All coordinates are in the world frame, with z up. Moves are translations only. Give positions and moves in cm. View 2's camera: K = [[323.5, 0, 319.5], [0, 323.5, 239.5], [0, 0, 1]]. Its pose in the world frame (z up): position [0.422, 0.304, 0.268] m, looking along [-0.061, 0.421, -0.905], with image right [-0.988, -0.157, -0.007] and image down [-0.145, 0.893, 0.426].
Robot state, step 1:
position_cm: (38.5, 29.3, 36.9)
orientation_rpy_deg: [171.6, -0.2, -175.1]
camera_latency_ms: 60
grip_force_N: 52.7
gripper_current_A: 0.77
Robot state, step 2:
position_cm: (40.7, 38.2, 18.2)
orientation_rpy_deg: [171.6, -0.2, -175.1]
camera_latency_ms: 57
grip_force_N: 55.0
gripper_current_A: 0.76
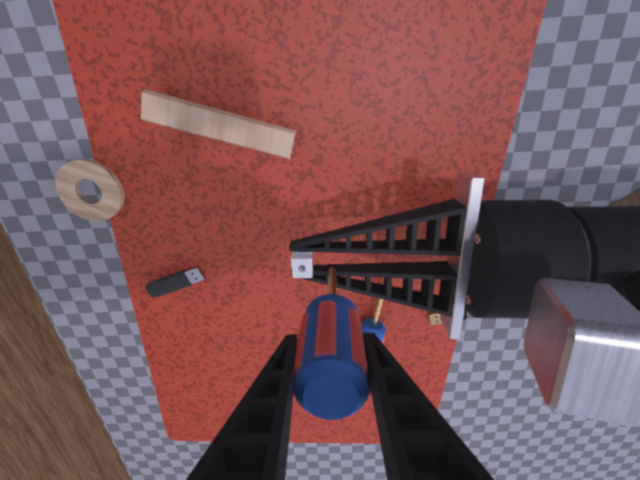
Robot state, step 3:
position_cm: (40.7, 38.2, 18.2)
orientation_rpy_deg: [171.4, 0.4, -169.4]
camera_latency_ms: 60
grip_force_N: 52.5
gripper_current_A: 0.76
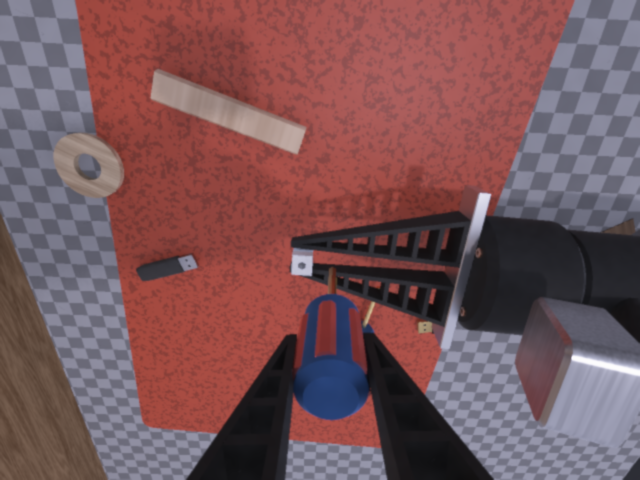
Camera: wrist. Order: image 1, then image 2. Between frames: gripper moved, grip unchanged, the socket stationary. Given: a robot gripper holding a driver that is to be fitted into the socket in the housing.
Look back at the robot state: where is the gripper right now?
(40.7, 38.2, 18.2)
